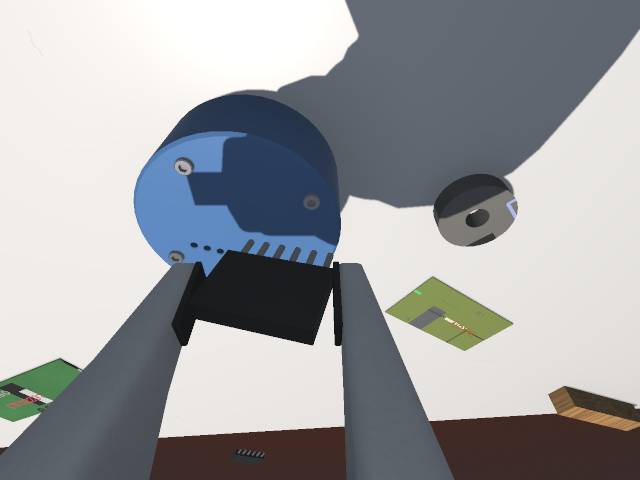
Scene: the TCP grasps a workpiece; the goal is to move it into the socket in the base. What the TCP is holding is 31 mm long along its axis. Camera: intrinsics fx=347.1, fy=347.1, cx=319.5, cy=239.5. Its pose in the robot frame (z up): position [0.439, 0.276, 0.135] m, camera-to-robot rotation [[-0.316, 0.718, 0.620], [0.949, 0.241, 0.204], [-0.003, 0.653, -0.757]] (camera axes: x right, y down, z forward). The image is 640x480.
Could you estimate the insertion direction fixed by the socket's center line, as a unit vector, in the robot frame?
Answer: [0.00, 0.00, -1.00]
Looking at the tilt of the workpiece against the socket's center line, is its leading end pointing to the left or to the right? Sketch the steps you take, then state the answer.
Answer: Leading end at (290, 248)
30 mm back along its center line: (249, 322)
If it were straight, that would be at (281, 331)
The difference has a component of 32.8 px to the left
At about 4.19 px/mm, that's 32.8 / 4.19 = 7.8 mm
Its tail end leans asin(7.8 / 30) = 15° that way, so its leading end points to the right
Answer: Right
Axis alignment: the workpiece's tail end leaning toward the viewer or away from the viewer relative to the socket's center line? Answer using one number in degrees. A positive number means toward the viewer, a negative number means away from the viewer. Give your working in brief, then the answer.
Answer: If it were straight, the workpiece would be seen about 42° from end-on
It's seen about 42° from end-on
Its tail end leans 42 - 42 = 0°
Answer: 0
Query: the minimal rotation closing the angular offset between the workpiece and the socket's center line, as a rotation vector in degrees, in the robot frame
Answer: [-15, 0, 0]
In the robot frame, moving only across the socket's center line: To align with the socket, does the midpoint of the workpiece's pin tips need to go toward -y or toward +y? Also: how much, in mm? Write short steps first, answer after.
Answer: Move to the right ≈ -20.7 mm, along [-0.05, 1.00, 0.00]
Move away from the viewer ≈ 29.0 mm, along [1.00, 0.05, 0.00]
y: -20.7 × 1.0 + 29.0 × 0.05 = -19.2 mm
Answer: 19.2 mm -y
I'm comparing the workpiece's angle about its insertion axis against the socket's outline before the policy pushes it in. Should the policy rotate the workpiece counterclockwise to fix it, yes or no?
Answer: No.
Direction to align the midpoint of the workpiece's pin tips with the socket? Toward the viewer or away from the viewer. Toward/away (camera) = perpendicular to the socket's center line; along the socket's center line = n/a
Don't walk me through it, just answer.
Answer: Away
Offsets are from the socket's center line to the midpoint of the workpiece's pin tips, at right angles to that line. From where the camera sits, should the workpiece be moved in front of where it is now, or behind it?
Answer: behind
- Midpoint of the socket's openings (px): (226, 253)
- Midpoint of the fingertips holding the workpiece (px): (268, 271)
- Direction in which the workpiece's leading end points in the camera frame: [0.25, -0.57, 0.78]
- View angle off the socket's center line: 45°
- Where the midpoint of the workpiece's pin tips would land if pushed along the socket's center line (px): (294, 207)
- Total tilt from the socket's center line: 15°
